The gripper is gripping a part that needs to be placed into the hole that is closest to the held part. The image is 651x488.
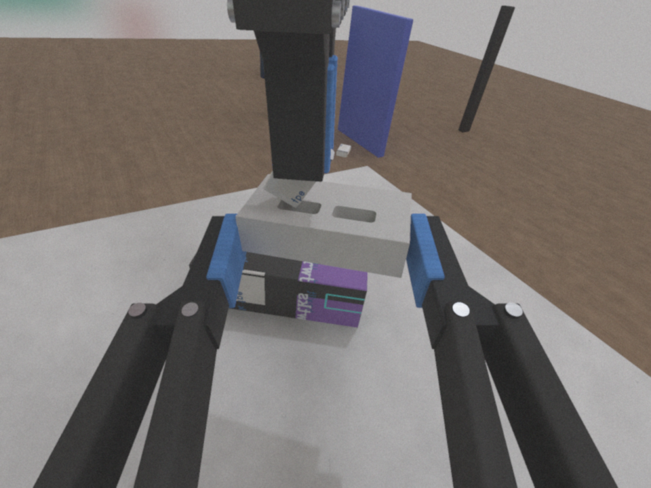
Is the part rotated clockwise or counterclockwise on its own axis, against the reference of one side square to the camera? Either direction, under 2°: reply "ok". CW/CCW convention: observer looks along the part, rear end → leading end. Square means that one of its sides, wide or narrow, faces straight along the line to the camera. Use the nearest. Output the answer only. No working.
counterclockwise
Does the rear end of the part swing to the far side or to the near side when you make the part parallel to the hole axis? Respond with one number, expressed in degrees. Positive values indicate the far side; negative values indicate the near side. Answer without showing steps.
11.0
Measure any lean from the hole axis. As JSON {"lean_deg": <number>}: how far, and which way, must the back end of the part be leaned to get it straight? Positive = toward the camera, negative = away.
{"lean_deg": -11.0}
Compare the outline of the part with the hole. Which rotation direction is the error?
Counterclockwise
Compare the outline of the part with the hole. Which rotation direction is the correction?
Clockwise
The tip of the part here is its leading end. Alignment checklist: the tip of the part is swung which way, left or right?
left
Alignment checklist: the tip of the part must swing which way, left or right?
right
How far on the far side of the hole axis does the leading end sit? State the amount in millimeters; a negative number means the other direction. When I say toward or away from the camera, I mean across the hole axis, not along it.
2
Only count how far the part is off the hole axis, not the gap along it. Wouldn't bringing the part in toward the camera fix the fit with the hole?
Yes
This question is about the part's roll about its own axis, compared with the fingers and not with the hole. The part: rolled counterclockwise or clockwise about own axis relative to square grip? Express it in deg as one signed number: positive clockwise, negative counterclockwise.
-1.1
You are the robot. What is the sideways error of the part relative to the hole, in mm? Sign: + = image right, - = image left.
-6 mm
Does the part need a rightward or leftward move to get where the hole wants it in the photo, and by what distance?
Rightward, 6 mm
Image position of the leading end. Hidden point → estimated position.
[281, 193]
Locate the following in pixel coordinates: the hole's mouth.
[299, 205]
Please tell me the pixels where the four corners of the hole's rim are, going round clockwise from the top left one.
[282, 197], [322, 203], [317, 214], [275, 208]
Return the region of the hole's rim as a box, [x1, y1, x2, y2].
[275, 197, 322, 214]
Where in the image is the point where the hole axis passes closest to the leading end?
[299, 196]
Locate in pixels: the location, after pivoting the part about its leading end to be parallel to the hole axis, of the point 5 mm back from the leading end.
[281, 181]
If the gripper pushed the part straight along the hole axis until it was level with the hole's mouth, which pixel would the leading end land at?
[282, 203]
